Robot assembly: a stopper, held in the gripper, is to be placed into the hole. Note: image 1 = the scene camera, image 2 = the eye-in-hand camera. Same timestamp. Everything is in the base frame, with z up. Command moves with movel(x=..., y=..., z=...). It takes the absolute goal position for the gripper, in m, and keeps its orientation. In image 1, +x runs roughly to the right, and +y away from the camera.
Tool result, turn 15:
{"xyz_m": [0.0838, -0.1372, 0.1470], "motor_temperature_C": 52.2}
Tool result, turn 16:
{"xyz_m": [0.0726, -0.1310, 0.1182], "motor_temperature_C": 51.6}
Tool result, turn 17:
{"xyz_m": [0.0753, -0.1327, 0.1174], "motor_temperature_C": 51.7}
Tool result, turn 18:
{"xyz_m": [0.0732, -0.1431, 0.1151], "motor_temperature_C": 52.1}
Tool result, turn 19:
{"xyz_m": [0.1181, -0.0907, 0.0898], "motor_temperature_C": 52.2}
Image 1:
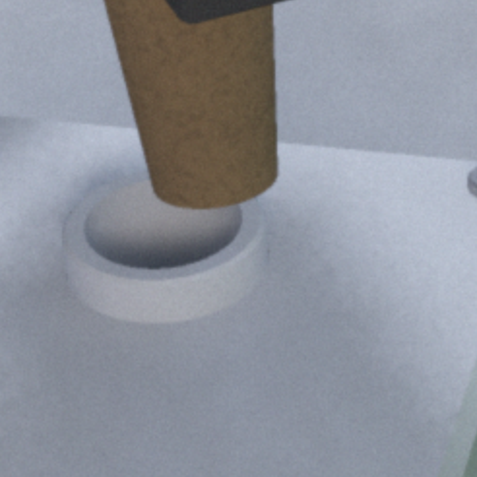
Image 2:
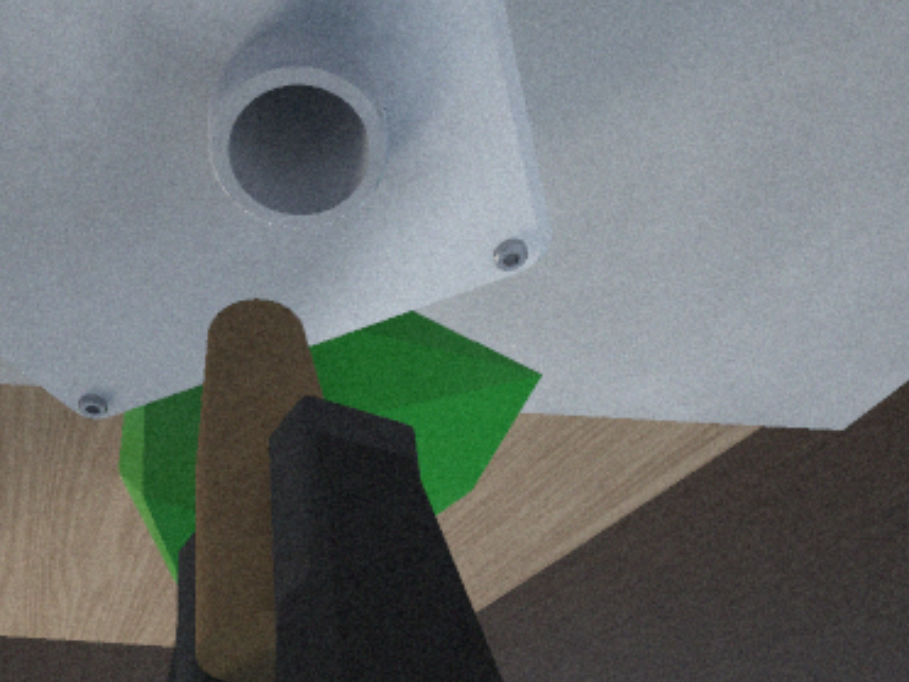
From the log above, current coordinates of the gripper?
[0.1181, -0.0907, 0.0898]

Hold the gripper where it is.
movel(x=0.1181, y=-0.0907, z=0.0898)

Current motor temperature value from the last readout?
52.2 C

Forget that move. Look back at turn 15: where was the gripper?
[0.0838, -0.1372, 0.1470]
